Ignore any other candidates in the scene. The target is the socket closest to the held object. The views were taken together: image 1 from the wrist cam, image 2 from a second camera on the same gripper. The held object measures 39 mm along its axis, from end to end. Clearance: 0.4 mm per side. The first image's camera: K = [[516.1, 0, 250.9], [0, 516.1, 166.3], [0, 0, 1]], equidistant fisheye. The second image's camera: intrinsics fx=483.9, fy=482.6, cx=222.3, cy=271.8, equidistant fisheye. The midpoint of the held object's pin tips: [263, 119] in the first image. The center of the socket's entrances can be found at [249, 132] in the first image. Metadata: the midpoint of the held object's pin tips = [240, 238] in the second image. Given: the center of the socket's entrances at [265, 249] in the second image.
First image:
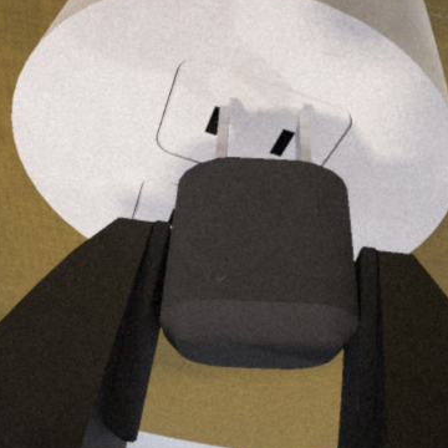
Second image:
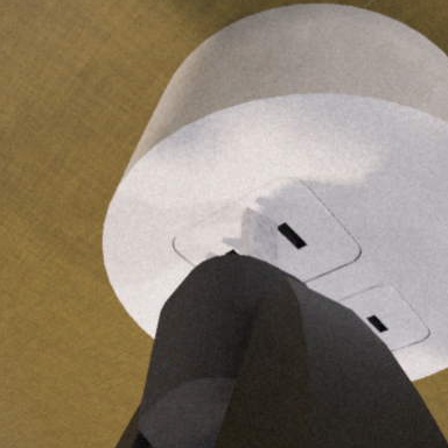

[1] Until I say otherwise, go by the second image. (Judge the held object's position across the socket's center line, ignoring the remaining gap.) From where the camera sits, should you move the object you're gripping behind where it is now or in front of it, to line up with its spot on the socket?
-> Behind

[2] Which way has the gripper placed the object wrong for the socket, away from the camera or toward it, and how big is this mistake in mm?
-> Toward the camera, 5.3 mm.

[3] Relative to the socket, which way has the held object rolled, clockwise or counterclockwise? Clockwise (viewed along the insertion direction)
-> counterclockwise

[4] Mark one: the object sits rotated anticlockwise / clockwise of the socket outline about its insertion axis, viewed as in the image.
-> anticlockwise
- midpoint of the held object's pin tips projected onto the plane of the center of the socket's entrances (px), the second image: [242, 226]
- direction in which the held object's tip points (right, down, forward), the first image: [0.03, -0.77, 0.63]
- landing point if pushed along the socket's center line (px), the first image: [265, 106]

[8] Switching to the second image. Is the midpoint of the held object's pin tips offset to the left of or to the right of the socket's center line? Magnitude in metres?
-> left, 0.0049 m
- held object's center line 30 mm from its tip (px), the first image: [259, 284]
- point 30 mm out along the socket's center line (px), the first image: [224, 280]

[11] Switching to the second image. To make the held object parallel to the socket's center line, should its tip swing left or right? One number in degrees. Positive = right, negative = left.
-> 3

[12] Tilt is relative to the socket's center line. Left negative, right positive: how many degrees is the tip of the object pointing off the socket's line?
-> -3°

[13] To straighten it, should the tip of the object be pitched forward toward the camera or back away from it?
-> The tip should be pitched forward toward the camera.
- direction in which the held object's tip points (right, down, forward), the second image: [0.08, -0.72, 0.69]
